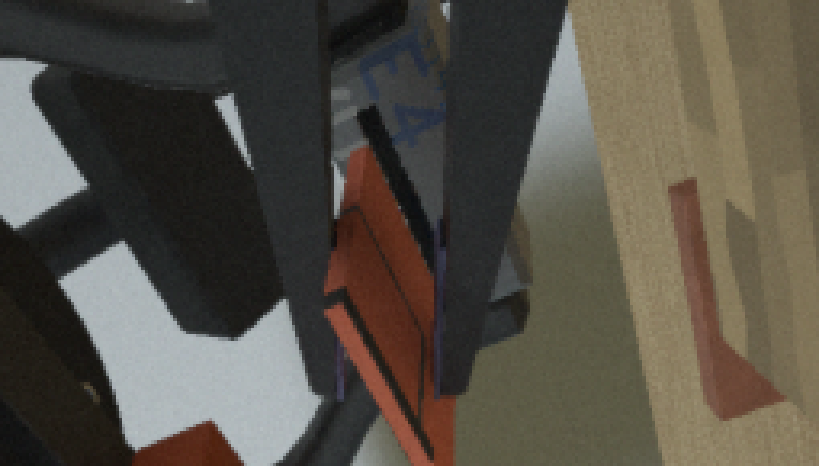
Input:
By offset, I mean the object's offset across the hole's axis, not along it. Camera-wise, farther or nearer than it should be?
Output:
Nearer

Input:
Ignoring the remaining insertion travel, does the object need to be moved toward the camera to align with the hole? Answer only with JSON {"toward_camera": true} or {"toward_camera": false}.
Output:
{"toward_camera": false}

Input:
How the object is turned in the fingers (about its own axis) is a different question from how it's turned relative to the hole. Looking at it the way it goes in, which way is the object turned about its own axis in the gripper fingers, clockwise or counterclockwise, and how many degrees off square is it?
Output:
26° counterclockwise
